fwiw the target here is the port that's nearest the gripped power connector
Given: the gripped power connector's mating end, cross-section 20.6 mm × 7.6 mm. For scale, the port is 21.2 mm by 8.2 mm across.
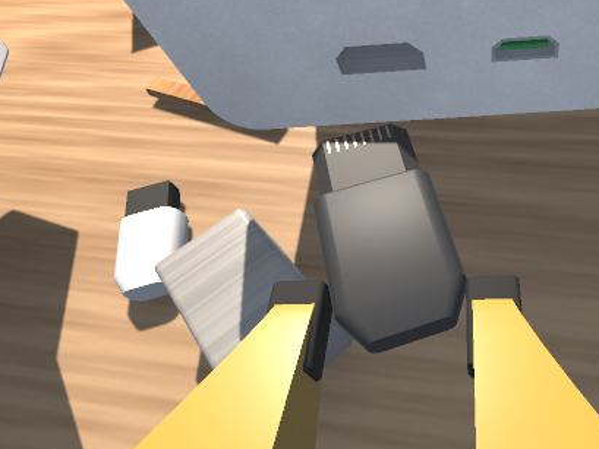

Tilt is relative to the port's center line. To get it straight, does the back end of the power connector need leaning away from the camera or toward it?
Away from the camera
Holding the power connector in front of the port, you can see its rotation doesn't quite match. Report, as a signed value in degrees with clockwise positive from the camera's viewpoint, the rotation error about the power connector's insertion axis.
+2.6 degrees
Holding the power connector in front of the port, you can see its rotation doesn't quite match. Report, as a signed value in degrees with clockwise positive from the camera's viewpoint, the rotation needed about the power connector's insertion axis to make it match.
-2.6 degrees
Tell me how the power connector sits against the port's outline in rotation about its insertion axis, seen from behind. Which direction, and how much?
Clockwise, 2.6 degrees
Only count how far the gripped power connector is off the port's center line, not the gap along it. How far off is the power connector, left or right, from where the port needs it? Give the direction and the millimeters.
2 mm left
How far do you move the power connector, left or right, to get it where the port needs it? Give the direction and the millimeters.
2 mm right
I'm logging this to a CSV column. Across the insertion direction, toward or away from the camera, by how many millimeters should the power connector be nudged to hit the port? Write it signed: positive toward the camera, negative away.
2
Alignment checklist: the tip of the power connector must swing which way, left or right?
right
